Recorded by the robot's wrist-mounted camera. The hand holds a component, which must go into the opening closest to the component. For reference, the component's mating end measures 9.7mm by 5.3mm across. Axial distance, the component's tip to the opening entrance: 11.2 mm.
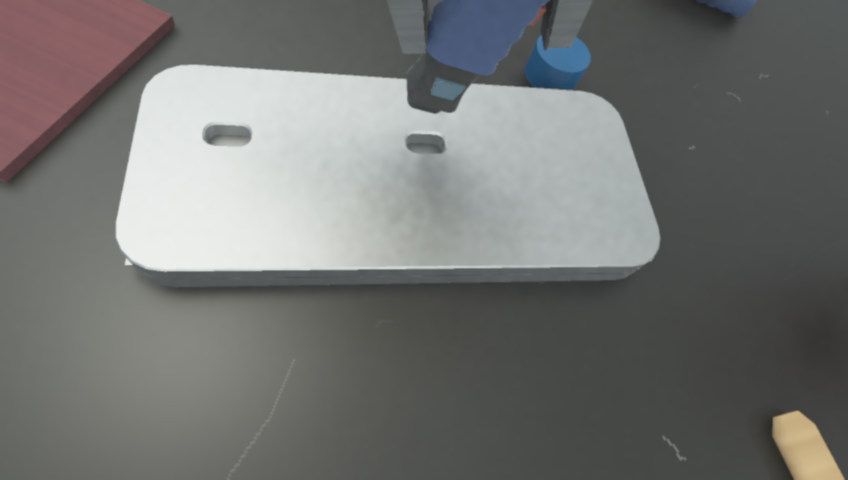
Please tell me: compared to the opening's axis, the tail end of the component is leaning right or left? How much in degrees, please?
Right, 14°
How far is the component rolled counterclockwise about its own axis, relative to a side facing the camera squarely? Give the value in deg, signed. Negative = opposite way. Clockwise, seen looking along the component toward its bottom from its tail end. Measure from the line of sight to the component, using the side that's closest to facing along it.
28
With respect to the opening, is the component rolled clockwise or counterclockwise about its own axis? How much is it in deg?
Clockwise, 2°
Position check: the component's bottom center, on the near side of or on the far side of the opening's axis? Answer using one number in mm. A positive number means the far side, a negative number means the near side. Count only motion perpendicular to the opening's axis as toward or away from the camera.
2.7
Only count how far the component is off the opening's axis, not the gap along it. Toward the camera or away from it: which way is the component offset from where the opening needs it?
Away
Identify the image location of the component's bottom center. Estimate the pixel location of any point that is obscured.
(423, 103)
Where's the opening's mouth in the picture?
(426, 142)
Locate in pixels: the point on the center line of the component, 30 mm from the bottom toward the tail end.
(482, 14)
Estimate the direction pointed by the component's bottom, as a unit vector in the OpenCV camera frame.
[-0.41, 0.39, 0.82]
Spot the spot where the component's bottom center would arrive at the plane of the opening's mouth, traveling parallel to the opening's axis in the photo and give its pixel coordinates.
(416, 131)
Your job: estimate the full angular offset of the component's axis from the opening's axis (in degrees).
14°
